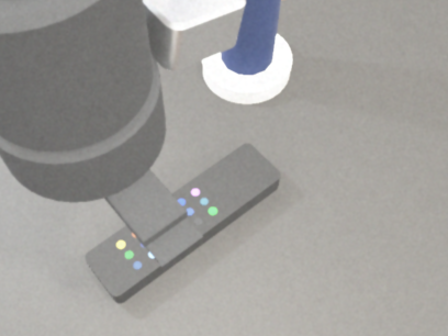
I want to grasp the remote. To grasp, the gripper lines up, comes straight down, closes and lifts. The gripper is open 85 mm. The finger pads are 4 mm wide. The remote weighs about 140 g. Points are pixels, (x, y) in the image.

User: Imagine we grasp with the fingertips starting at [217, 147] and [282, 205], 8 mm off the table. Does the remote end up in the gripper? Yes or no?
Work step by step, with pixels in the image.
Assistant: Way in: clear.
The fingers overlap it by 11 mm from their tips.
Width at the pads: 48 mm
Once gripped, the pads press on it head-on.
Weight: about 140 g
Center of mass: [186, 219], 73 mm horizontally from the middle of where it's gripped
The pads can hold that.
Answer: Yes
